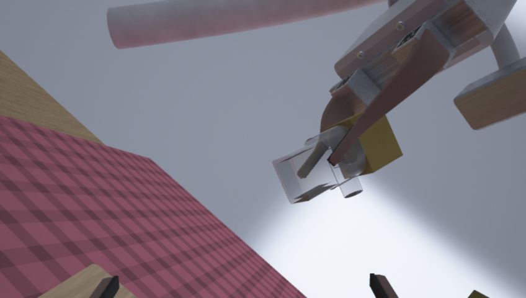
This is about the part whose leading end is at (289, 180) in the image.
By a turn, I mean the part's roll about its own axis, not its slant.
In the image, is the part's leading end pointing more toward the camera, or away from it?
Toward
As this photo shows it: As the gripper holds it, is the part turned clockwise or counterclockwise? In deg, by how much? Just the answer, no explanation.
Clockwise, 5°
